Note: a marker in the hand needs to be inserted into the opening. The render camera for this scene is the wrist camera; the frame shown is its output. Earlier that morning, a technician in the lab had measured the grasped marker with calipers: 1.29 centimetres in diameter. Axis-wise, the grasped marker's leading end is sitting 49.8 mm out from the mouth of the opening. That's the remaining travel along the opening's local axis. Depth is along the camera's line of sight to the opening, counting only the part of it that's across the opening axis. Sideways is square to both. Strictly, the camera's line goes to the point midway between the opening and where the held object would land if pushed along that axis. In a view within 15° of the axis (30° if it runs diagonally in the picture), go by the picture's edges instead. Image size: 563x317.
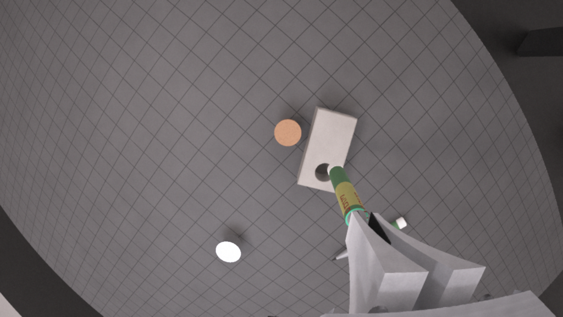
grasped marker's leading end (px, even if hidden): (335, 169)
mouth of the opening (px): (324, 172)
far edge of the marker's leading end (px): (337, 174)
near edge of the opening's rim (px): (321, 164)
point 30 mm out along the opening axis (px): (328, 183)
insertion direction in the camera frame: [0.04, -0.27, 0.96]
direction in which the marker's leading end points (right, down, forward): [0.03, -0.31, 0.95]
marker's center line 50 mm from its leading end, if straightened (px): (346, 193)
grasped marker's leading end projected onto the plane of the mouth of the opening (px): (327, 153)
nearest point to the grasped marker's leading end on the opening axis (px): (331, 191)
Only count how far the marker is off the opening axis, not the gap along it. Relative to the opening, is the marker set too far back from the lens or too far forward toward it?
Too far forward toward the lens, 17.5 mm.
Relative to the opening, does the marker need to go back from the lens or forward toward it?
Back from the lens, 17.5 mm.
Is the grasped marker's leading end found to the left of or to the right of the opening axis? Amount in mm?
right, 9.9 mm
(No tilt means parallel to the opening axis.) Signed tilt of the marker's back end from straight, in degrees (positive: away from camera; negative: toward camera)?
+2°
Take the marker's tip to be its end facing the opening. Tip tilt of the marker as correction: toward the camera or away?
As correction, the tip should be tilted 2° away from the camera.
